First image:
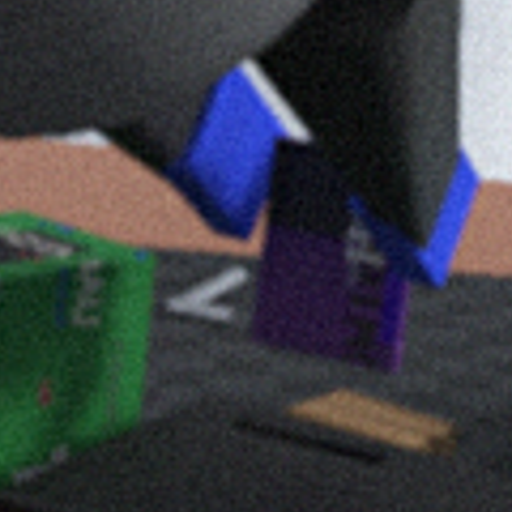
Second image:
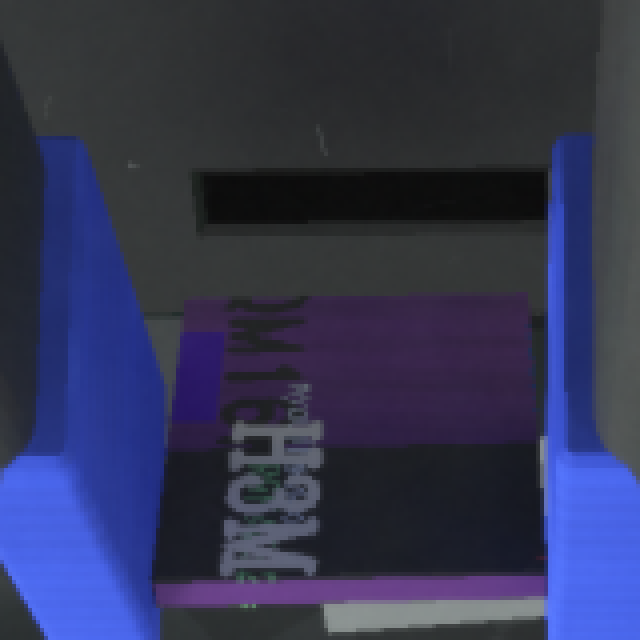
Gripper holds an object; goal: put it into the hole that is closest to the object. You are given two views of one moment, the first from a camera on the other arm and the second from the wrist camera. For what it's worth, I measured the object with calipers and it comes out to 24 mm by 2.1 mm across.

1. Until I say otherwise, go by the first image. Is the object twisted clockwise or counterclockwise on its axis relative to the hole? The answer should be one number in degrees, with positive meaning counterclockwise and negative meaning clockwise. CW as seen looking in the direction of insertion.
0
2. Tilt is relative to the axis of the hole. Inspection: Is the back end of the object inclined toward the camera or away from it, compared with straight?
The back end is inclined 3° away from the camera.
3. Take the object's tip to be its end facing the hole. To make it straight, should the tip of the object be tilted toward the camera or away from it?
The tip should be tilted 3° away from the camera.
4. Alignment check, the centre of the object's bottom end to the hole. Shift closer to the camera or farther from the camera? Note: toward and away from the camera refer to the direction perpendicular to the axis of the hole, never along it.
closer
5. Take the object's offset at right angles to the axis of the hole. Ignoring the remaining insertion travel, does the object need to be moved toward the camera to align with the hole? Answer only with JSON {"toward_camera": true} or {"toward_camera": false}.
{"toward_camera": true}
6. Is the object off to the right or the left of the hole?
It's off to the right.
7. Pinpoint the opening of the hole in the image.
(302, 439)
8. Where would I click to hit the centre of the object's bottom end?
(323, 356)
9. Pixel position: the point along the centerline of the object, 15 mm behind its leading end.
(335, 259)
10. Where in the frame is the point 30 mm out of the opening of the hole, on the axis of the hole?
(325, 247)
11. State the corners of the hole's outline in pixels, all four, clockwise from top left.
(222, 421), (234, 416), (384, 456), (374, 463)
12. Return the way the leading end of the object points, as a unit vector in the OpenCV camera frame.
[-0.11, 0.98, 0.17]
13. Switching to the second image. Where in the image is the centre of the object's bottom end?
(357, 308)
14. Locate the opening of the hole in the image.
(376, 202)
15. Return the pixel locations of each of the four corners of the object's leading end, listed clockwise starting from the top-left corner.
(185, 297), (528, 291), (528, 318), (188, 324)
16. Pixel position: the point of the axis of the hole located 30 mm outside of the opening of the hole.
(364, 414)
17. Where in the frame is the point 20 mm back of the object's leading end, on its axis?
(354, 474)
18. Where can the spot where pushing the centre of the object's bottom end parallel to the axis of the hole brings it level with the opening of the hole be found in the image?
(363, 223)
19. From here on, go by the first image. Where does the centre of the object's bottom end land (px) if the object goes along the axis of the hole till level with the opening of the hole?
(313, 438)
